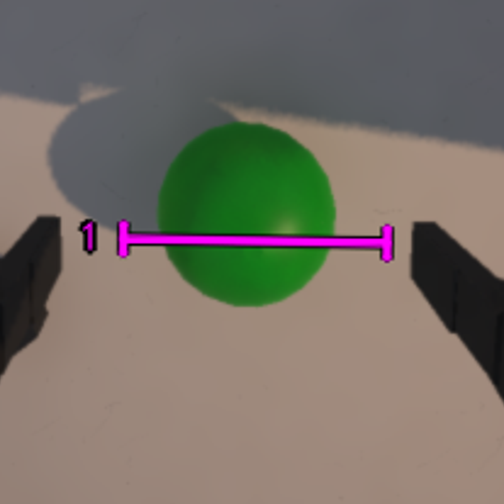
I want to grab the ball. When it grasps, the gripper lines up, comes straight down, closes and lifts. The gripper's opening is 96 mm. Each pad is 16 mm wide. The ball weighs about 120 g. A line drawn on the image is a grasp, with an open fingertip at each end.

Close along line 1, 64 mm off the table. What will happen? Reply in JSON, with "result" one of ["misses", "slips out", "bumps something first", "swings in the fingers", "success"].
{"result": "slips out"}
